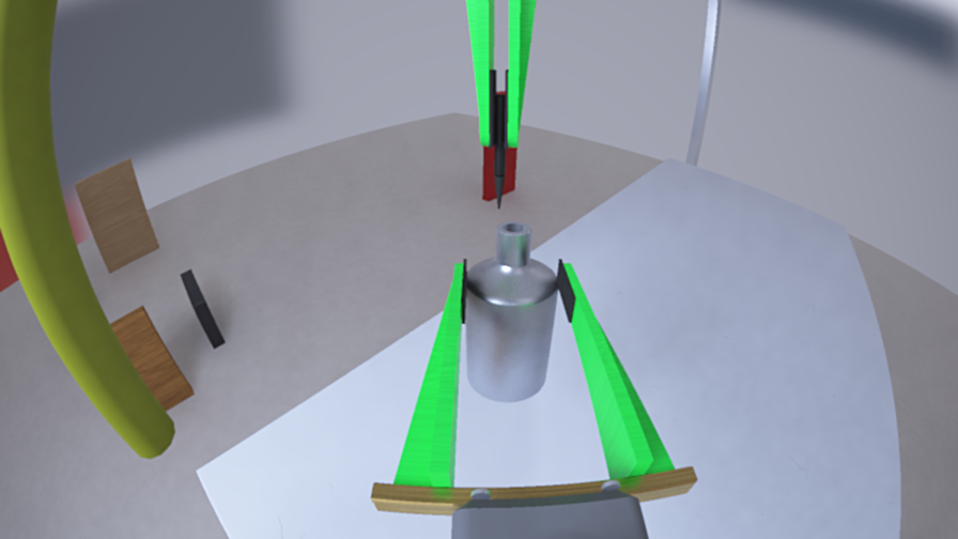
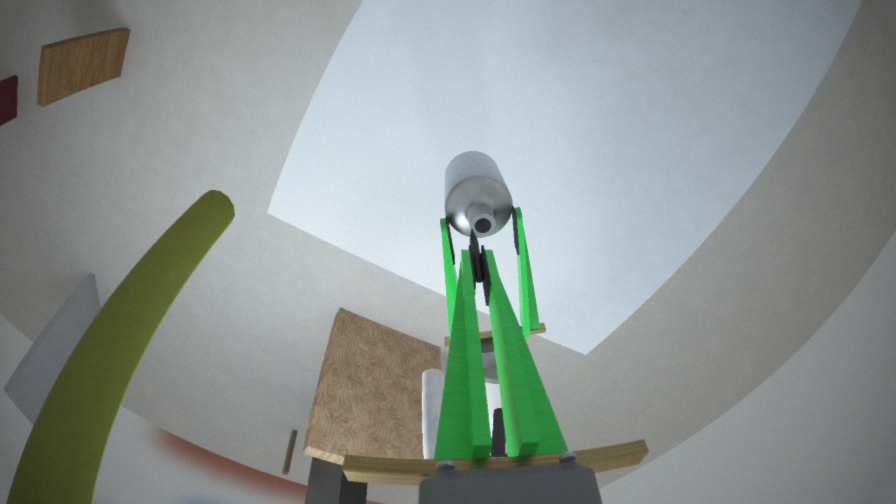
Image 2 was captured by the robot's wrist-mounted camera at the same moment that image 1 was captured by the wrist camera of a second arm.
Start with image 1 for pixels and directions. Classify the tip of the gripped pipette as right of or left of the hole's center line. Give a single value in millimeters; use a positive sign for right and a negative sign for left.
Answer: -8
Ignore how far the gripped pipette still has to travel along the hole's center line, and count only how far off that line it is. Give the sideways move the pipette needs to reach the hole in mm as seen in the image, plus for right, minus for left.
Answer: +8 mm
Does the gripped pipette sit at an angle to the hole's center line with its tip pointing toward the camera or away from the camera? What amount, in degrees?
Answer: 0 deg
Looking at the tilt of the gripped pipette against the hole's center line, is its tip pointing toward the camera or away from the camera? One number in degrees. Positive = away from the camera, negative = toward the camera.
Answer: 0
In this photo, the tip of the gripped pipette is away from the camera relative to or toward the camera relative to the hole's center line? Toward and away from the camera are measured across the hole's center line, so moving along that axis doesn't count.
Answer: Away
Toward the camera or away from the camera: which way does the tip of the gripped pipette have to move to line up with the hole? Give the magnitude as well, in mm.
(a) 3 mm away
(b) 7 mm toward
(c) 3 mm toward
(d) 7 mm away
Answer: c
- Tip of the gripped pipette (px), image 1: (499, 208)
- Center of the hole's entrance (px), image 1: (514, 227)
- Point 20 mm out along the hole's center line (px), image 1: (515, 189)
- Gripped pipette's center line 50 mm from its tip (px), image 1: (500, 107)
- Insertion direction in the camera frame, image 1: [0.00, 0.87, 0.49]
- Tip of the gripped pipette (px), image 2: (471, 228)
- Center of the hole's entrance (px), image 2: (482, 225)
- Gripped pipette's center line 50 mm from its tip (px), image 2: (478, 273)
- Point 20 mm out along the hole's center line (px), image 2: (485, 240)
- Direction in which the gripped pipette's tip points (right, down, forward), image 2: [-0.01, -0.51, 0.86]
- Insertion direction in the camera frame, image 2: [-0.01, -0.51, 0.86]
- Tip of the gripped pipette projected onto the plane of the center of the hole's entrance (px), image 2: (470, 222)
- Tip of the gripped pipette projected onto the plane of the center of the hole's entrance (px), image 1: (498, 225)
